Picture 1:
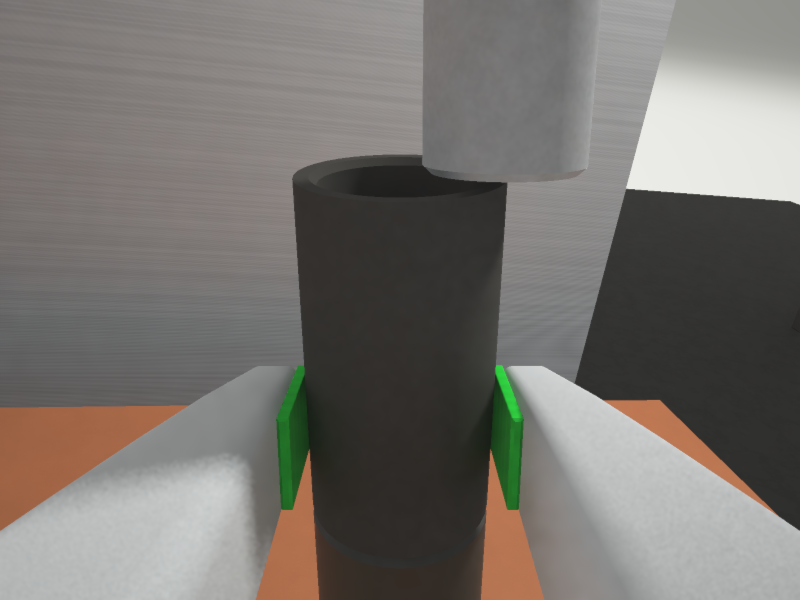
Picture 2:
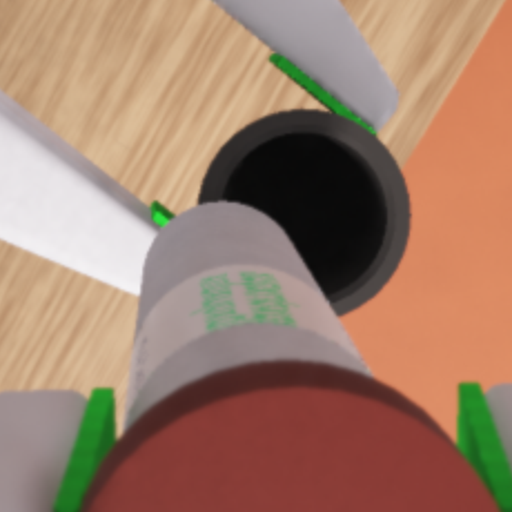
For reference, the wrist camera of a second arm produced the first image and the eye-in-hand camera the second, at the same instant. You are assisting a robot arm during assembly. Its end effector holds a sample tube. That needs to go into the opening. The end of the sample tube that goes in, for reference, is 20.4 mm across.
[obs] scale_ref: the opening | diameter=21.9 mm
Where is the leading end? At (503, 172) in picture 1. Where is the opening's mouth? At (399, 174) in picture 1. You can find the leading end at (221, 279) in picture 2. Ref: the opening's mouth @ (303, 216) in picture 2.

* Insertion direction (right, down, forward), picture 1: [0.00, 0.92, 0.39]
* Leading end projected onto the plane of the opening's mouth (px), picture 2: (221, 278)
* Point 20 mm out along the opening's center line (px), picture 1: (399, 7)
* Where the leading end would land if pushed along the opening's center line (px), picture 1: (502, 180)
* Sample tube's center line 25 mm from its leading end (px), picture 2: (228, 314)
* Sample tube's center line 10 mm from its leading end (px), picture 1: (507, 89)
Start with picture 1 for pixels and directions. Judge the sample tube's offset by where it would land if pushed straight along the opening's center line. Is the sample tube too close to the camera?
Yes.
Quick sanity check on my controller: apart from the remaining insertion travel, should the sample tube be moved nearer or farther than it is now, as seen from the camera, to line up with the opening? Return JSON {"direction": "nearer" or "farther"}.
{"direction": "farther"}
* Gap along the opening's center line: 1 mm
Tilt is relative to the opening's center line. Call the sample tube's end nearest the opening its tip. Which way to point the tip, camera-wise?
Away from the camera.
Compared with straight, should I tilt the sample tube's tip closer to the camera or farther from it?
Farther from the camera.
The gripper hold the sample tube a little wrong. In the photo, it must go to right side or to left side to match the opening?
Left side
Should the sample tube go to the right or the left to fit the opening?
It should go to the left.
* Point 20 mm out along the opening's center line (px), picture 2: (306, 226)
